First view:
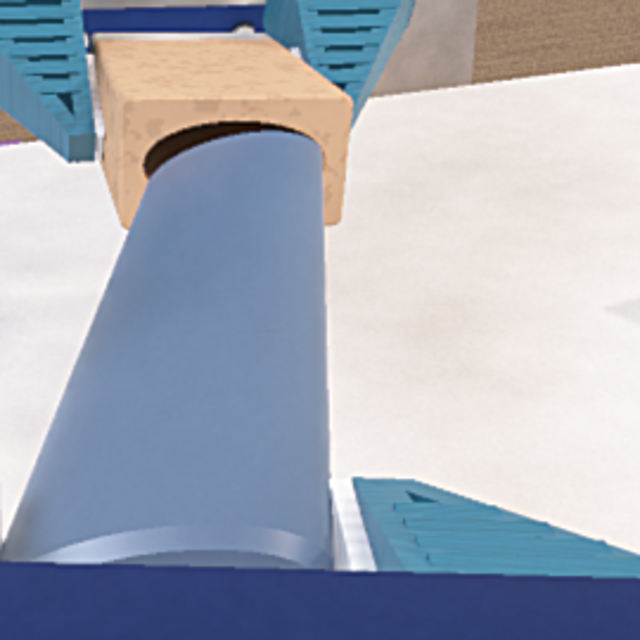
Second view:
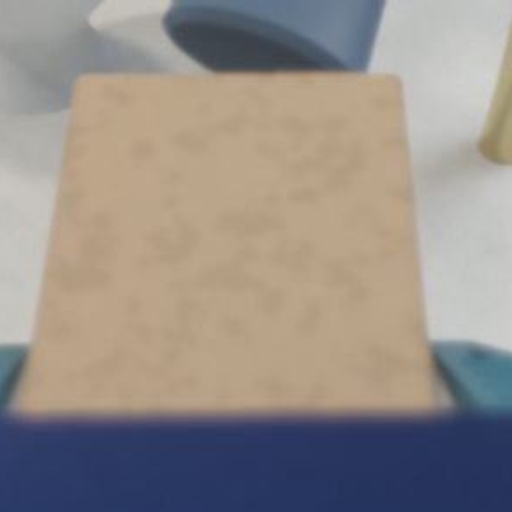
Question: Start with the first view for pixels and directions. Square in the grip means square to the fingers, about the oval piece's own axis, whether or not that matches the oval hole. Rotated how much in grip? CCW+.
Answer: +15.5°
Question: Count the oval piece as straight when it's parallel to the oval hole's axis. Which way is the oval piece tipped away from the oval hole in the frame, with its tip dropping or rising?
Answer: rising
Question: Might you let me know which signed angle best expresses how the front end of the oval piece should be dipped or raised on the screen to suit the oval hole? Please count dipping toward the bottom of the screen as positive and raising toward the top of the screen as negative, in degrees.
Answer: +1.6°
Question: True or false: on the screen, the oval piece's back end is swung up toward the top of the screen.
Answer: False
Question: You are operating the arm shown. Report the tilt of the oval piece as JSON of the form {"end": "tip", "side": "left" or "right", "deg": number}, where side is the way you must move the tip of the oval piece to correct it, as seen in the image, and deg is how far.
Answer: {"end": "tip", "side": "left", "deg": 12.5}
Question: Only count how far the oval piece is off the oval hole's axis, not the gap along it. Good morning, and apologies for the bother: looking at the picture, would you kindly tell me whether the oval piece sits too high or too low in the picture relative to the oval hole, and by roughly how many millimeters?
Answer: Too high, by 1.6 mm
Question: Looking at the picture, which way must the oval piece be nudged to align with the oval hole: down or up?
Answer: Down
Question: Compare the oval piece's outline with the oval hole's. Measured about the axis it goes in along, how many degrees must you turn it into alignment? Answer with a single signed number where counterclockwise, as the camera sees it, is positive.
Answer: -15.4 degrees
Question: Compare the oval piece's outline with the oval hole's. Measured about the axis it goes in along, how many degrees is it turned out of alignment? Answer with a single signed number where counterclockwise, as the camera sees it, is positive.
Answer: +15.4 degrees
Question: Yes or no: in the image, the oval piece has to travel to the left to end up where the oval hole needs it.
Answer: No
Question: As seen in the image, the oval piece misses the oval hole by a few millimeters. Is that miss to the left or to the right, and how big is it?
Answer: To the left, 2.3 mm
